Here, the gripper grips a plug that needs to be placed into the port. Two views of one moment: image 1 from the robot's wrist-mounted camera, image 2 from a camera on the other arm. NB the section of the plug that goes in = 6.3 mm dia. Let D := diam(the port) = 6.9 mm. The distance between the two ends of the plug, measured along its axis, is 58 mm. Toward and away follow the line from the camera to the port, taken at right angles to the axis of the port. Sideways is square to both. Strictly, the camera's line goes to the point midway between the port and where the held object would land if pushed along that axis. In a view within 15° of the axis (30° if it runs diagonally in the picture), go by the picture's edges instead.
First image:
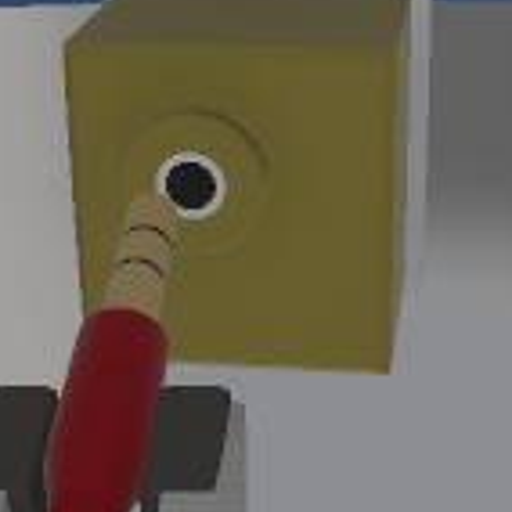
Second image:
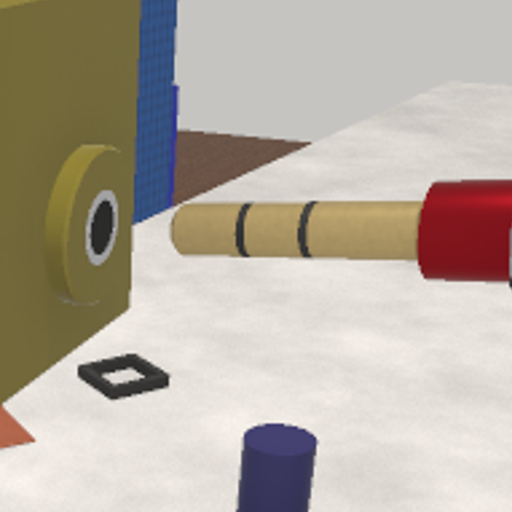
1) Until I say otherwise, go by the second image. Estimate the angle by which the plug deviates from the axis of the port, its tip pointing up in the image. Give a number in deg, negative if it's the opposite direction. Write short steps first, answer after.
Tip at [178, 229]
30 mm back along its center line: [433, 230]
If it were straight, that would be at [437, 259]
The difference has a component of 27.8 px up in the image
At about 9.58 px/mm, that's 27.8 / 9.58 = 2.9 mm
Its rear end leans asin(2.9 / 30) = 6° that way, so its tip points down in the image
Final answer: -6
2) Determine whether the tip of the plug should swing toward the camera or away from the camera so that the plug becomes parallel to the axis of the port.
Toward
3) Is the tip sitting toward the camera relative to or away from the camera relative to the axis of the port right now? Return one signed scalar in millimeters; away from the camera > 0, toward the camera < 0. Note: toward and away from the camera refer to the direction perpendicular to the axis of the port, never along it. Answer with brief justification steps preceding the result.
The second image: tip at [178, 229], port at [102, 227]
The first image: tip at [153, 210], port at [190, 185]
Let g be the gap along the axis, d the offset away from the second image's camera, and s the offset downward in the second image
s ≈ -0.9 mm
In the second image it looks 9.3 mm out along the axis: 0.91 g + 0.41 d = 9.3
In the first image it looks -2.5 mm across the axis (right is positive): -0.98 d - 0.21 s = -2.5
Solving: g = 9.0 mm, d = 2.7 mm
Final answer: 2.7
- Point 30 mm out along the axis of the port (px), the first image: [137, 280]
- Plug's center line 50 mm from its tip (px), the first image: [96, 464]
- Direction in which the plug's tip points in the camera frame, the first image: [0.00, -0.59, 0.81]
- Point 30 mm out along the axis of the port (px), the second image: [346, 257]
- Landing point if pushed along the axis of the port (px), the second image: [112, 221]
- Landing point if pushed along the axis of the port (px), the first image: [169, 185]
